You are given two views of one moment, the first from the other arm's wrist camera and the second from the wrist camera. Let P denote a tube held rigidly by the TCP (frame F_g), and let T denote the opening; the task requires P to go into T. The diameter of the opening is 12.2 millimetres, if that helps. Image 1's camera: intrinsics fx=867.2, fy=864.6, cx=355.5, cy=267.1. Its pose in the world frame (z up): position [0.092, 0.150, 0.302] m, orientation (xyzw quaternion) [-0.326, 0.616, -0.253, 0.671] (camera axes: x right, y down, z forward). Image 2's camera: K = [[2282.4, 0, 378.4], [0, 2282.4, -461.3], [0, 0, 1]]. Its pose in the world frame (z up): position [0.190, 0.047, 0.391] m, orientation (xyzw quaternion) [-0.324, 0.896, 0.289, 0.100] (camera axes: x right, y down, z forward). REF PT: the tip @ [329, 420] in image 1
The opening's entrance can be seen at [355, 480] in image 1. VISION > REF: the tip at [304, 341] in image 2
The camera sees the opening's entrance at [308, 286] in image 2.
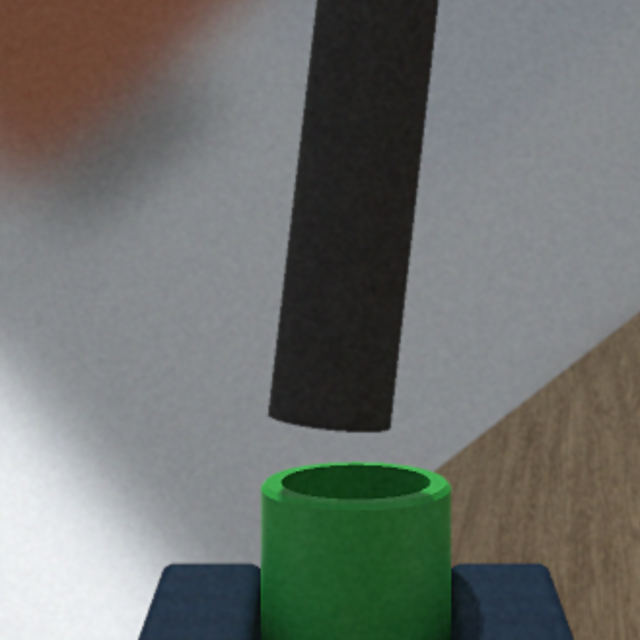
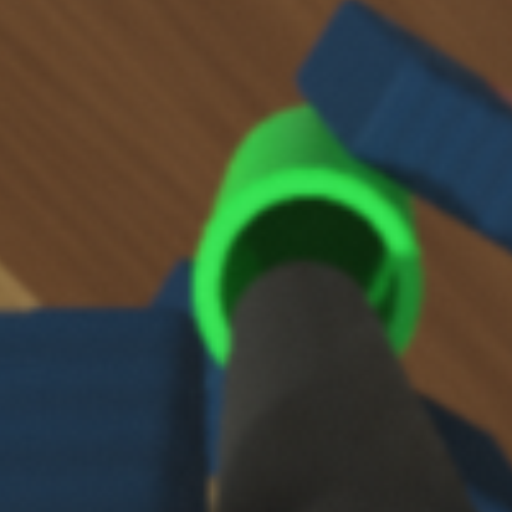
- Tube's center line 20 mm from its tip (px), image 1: [357, 174]
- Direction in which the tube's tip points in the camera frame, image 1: [-0.11, 0.99, -0.04]
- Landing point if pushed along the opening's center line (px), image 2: [305, 324]
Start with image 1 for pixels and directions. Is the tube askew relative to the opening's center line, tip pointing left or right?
Left
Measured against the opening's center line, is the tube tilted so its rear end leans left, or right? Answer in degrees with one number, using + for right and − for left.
7
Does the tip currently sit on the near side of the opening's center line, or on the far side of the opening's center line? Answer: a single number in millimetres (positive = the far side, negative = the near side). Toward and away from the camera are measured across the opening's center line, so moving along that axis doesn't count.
-1.1
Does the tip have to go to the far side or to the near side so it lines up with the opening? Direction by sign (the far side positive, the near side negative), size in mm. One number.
1.1
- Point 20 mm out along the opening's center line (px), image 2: [301, 356]
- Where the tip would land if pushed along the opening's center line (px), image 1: [329, 484]
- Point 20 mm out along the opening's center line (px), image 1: [355, 235]
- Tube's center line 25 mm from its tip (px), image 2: [314, 394]
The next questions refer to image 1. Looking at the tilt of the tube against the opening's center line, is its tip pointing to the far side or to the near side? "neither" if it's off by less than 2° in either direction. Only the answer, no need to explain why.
neither
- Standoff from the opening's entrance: 5.0 mm
